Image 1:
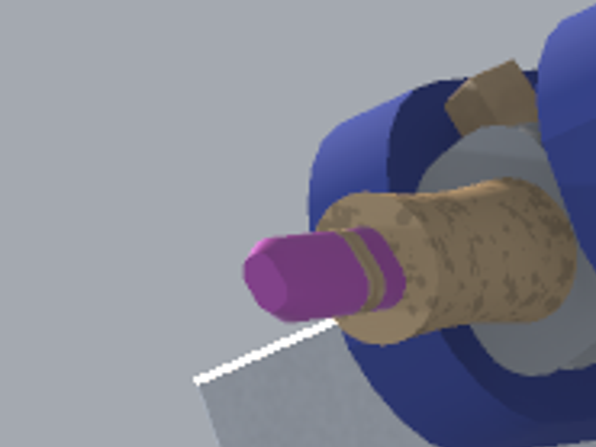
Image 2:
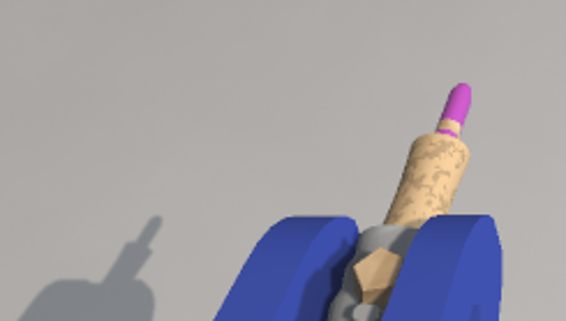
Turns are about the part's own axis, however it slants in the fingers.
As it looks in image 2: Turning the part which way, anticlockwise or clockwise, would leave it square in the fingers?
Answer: Anticlockwise
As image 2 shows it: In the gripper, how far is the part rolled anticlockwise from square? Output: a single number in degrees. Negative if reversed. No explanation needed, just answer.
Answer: -13
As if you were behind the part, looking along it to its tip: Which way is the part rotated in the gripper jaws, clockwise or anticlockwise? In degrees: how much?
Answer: 13° clockwise
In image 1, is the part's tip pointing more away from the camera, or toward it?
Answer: Toward
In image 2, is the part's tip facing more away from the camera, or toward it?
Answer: Away
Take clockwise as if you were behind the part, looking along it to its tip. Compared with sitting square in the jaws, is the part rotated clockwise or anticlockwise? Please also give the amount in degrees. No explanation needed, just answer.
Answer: 13° clockwise
